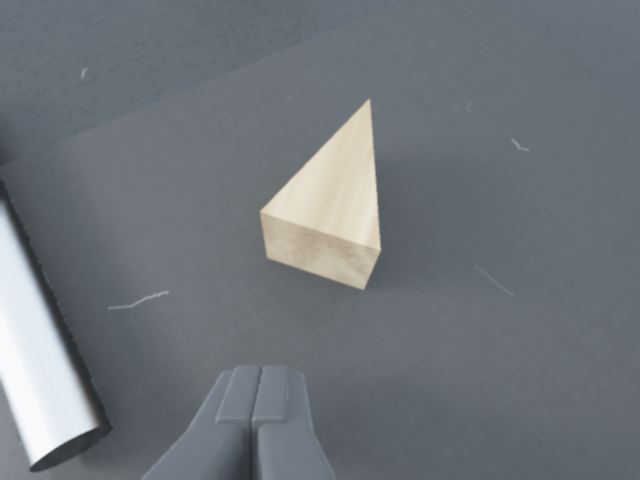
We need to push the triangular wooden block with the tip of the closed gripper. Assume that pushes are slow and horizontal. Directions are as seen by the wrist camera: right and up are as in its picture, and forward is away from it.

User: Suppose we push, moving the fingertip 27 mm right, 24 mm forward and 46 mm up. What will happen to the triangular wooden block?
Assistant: It slides, and turns counterclockwise by about 25° (seen from above).

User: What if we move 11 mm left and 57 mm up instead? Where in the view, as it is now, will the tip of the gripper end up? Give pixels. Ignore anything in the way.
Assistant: (224, 204)
